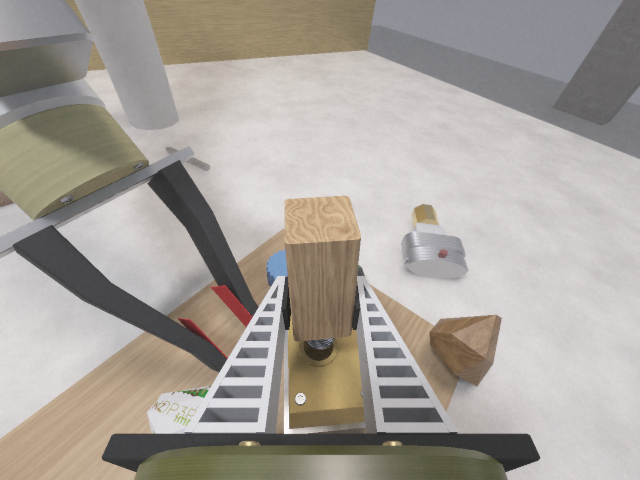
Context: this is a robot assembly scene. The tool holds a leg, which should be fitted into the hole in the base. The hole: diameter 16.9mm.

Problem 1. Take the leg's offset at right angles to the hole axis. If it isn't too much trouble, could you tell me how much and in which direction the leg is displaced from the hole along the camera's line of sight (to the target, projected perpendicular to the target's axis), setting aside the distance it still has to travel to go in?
2.0 mm away from the camera

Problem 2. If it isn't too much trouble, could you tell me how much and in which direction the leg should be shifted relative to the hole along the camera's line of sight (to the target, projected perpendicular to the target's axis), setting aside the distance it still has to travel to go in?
2.0 mm toward the camera

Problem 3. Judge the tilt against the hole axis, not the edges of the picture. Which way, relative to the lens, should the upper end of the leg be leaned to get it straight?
Toward the lens

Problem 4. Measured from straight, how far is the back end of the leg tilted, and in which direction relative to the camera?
2.0°, away from the camera

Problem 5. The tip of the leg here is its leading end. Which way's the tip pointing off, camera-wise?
Toward the camera.

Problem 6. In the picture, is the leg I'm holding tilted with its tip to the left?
No

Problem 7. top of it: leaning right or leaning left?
left
